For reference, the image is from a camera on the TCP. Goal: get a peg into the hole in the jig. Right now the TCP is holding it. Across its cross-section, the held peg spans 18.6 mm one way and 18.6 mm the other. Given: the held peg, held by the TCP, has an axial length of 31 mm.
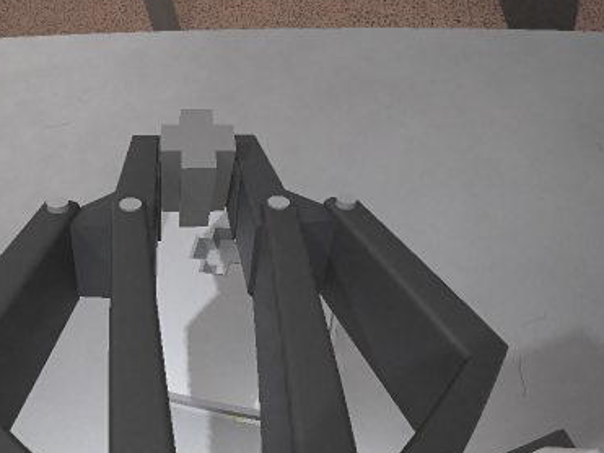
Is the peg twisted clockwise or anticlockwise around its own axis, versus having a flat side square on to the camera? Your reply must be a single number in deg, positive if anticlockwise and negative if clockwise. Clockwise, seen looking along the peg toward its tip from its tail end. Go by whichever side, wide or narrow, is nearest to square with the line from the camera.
6
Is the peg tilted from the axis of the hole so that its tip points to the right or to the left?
left
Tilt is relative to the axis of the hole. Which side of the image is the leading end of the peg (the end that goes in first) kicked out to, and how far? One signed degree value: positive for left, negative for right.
15°
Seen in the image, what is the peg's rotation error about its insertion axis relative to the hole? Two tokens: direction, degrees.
anticlockwise 18
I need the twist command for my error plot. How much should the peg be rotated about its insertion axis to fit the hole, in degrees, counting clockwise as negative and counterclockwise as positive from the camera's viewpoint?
-18°
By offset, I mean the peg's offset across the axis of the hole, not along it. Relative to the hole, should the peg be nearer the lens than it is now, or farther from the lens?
Farther
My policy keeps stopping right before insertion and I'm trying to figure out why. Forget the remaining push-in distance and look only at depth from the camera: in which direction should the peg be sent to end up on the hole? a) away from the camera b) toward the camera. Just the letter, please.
a
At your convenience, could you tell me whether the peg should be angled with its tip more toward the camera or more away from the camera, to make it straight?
Toward
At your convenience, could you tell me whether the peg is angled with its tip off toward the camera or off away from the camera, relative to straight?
Away
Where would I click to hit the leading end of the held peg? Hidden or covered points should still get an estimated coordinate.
[192, 199]
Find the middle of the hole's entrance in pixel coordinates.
[219, 248]
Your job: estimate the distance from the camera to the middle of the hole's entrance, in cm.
17.4 cm
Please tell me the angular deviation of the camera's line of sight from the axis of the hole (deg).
33°
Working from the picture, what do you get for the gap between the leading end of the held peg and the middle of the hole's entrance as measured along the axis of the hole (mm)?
33 mm
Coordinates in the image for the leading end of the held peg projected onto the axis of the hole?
[195, 194]
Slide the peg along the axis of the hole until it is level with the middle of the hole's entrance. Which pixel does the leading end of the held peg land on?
[217, 252]
